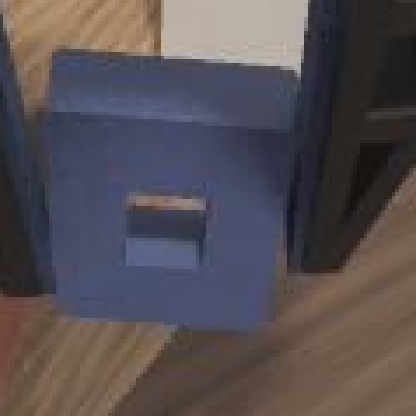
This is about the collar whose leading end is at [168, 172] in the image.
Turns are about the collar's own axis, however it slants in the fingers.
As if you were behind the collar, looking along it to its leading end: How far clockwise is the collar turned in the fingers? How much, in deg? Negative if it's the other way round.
6

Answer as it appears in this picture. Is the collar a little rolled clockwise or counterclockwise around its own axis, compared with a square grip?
clockwise

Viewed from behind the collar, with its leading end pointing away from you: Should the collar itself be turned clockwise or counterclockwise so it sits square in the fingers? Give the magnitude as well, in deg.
counterclockwise, 6°

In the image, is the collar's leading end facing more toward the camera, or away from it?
away

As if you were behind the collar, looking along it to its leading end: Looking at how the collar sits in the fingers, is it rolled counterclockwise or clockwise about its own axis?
clockwise
